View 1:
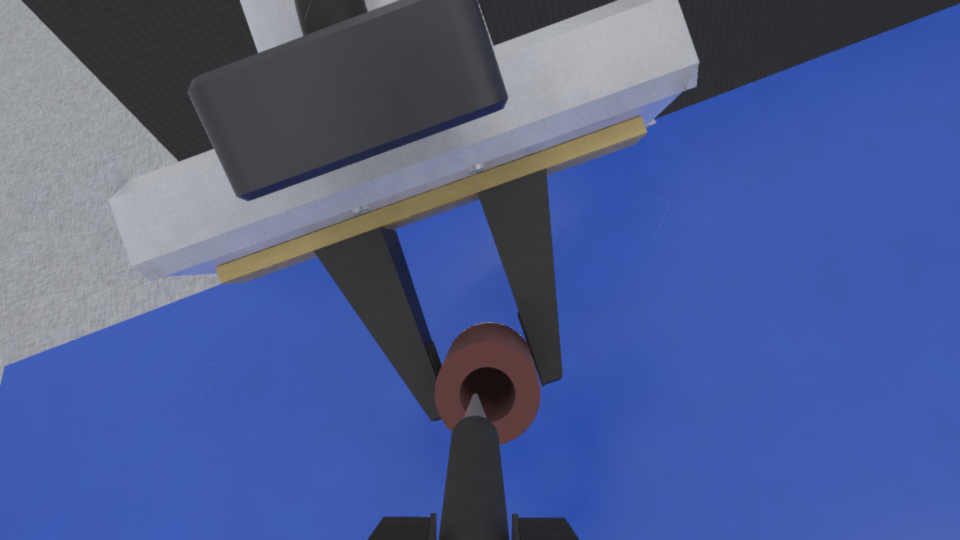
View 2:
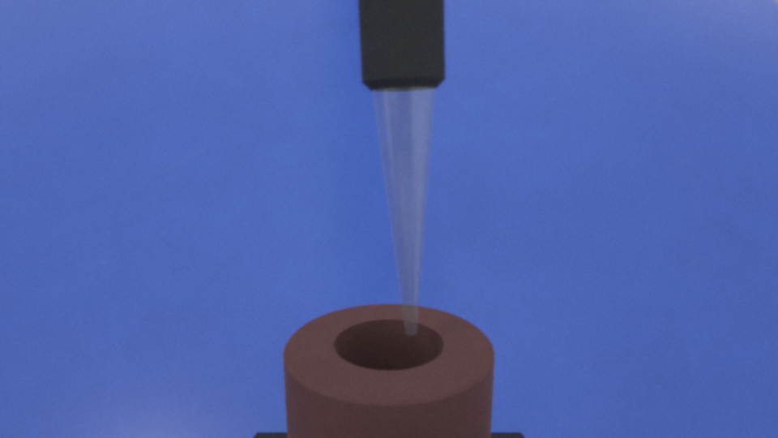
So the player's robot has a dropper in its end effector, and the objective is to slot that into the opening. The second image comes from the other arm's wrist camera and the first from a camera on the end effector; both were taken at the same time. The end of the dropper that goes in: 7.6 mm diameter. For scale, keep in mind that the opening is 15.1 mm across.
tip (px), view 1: x=475, y=396
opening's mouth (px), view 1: x=487, y=394
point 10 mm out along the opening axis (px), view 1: x=486, y=405
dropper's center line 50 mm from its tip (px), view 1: x=474, y=471
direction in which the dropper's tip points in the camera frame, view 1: [-0.01, -0.06, 1.00]
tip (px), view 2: x=411, y=332
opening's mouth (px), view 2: x=388, y=342
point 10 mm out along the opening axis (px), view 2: x=388, y=273
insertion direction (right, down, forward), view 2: [0.00, 0.98, 0.21]
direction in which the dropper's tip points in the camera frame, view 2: [0.04, 0.98, 0.20]
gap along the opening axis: 1.9 mm
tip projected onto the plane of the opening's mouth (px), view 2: x=411, y=345
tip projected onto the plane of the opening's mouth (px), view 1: x=475, y=394
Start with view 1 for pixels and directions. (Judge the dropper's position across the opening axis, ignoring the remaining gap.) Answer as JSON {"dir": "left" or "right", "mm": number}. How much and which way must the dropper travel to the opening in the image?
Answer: {"dir": "right", "mm": 3.2}
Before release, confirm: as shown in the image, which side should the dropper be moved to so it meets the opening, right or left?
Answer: Right
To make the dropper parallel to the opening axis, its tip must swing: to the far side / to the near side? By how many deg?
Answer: 0°
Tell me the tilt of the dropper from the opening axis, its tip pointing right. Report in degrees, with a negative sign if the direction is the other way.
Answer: -2
